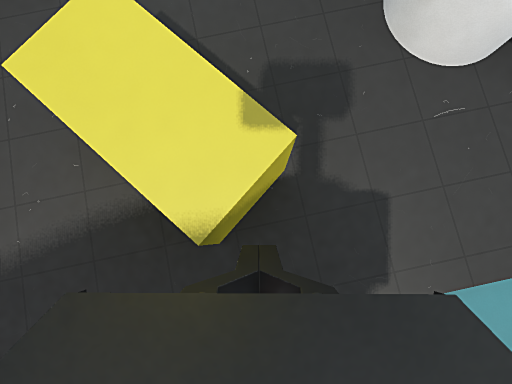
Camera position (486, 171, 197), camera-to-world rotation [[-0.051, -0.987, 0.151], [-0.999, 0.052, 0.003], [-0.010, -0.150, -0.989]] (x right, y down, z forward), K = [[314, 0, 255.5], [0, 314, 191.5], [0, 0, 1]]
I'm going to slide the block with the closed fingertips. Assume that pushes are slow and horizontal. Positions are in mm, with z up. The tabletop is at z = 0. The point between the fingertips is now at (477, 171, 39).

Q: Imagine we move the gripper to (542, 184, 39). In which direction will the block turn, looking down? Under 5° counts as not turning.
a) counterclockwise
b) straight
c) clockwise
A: a
